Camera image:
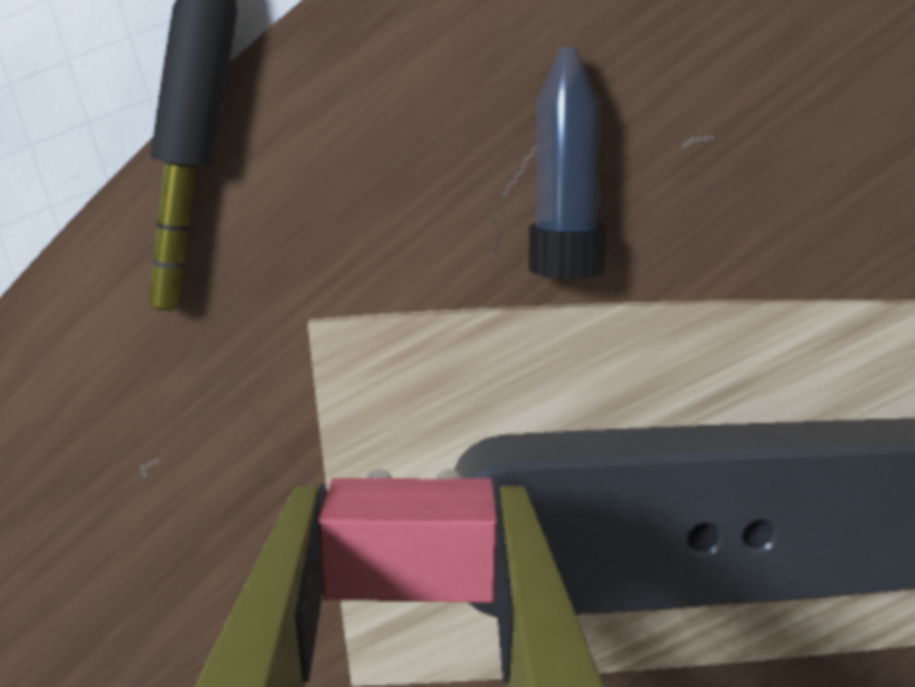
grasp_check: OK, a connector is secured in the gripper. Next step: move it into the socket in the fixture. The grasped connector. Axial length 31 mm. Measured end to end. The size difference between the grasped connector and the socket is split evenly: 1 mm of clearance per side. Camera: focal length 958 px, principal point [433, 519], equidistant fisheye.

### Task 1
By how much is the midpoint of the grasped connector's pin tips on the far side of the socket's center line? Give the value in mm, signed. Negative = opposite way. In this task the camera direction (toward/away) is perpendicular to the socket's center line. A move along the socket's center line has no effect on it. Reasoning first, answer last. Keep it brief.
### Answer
Leading end at [414, 481], socket at [731, 537]
Gap along the axis ≈ 17.9 mm
Pushed straight in, it lands at [415, 442]
Its miss has a component of 189.0 px closer to the camera
Scale that way ≈ 4.56 px/mm
Offset = 189.0 / 4.56 = 41.4 mm
Final answer: -41.4
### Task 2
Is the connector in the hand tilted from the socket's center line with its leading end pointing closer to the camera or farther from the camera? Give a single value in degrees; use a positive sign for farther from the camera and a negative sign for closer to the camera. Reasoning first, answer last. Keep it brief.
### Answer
Leading end at [414, 481]
30 mm back along its center line: [408, 558]
If it were straight, that would be at [410, 568]
The difference has a component of 9.3 px closer to the camera
At about 6.15 px/mm, that's 9.3 / 6.15 = 1.5 mm
Its back end leans asin(1.5 / 30) = 3° that way, so its leading end points farther from the camera
Final answer: 3
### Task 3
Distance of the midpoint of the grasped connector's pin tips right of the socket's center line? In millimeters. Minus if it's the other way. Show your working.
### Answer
Leading end at [414, 481], socket at [731, 537]
Gap along the axis ≈ 17.9 mm
Pushed straight in, it lands at [415, 442]
Its miss has a component of 273.9 px left
Scale that way ≈ 5.08 px/mm
Offset = 273.9 / 5.08 = 53.9 mm
Final answer: -53.9
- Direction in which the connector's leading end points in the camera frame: [0.01, -0.41, 0.91]
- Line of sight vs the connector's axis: 22 deg
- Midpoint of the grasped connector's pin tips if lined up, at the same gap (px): [756, 582]
